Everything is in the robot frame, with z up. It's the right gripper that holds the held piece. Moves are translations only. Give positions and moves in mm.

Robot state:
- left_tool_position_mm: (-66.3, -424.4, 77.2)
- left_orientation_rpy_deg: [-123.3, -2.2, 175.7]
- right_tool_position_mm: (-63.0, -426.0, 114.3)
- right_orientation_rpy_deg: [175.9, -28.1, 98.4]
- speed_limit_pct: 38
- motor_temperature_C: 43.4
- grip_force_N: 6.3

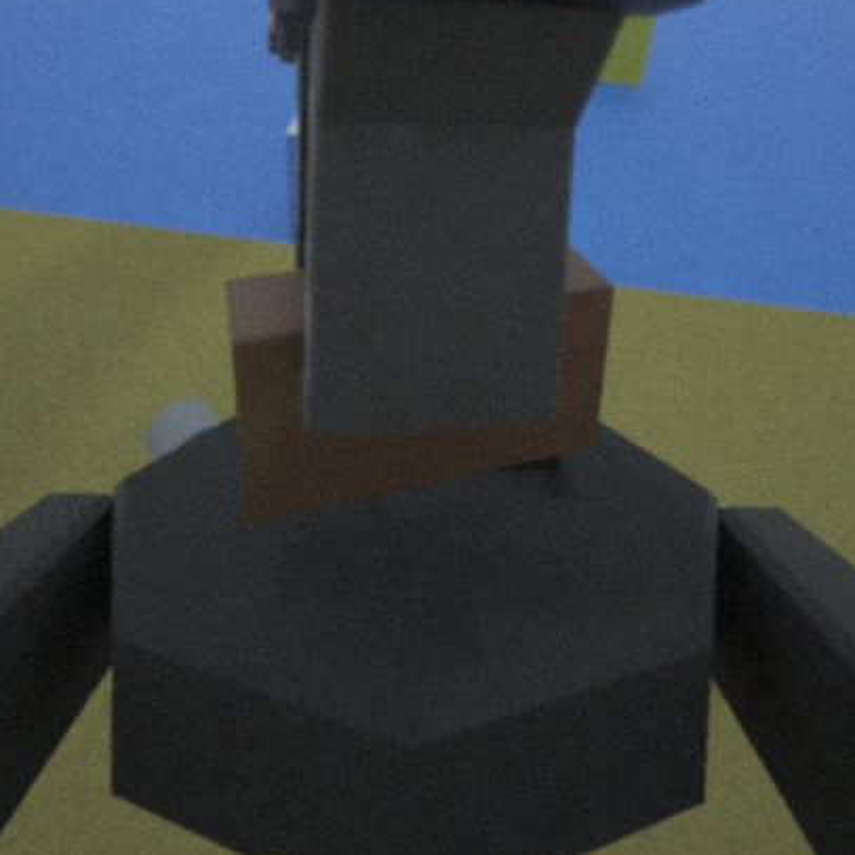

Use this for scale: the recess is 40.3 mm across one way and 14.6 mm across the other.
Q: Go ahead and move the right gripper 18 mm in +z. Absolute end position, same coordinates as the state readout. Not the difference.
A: (-63.0, -426.0, 132.3)
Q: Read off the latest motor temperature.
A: 43.4 C
